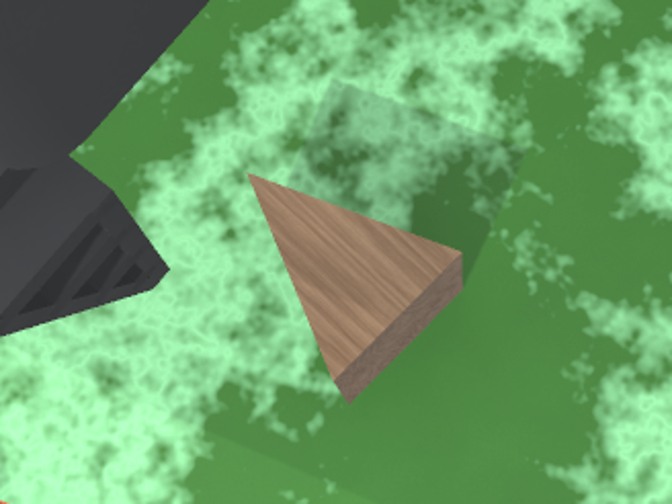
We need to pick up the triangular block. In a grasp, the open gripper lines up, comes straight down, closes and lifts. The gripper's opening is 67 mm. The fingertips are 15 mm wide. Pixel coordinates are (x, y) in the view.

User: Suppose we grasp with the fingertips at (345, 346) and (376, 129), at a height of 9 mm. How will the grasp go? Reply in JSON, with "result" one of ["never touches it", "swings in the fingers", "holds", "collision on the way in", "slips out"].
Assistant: {"result": "collision on the way in"}
